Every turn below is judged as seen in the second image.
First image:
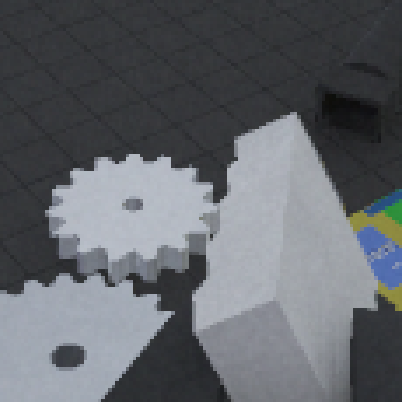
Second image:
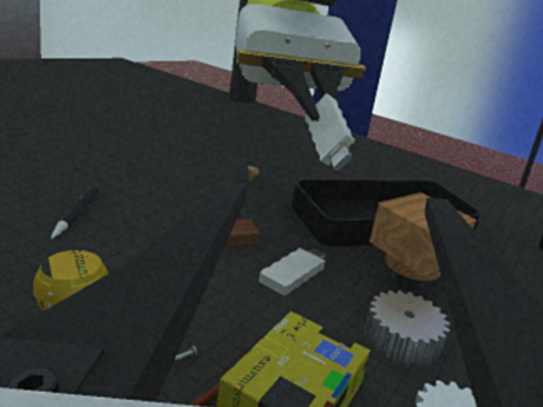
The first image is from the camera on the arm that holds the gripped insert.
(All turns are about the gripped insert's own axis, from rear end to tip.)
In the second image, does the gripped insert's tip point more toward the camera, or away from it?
Toward
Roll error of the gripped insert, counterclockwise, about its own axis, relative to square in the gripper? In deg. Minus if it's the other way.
-29.2
